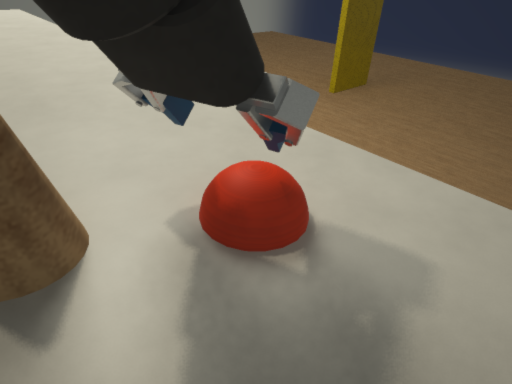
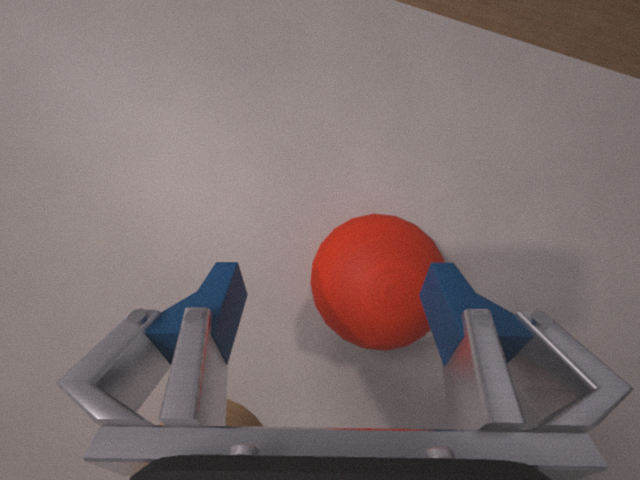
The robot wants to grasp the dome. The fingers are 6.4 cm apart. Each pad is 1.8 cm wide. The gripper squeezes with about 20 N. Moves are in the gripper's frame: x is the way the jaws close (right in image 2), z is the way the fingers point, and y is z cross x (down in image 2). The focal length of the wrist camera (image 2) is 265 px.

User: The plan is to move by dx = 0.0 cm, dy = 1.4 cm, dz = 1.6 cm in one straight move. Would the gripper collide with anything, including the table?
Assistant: Yes

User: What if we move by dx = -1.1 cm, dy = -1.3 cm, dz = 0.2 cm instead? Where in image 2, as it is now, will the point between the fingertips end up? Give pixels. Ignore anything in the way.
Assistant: [301, 250]

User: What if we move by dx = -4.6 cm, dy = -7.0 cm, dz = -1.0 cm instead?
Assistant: [48, 28]

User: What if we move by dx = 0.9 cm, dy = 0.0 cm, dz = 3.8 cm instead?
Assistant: [350, 217]

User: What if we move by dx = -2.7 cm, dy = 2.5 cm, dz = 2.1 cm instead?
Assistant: [274, 282]

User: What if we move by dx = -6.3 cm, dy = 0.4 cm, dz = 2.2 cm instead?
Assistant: [185, 247]

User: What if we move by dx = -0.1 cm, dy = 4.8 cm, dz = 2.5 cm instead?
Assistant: [328, 303]

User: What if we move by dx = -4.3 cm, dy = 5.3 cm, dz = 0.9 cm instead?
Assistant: [245, 335]
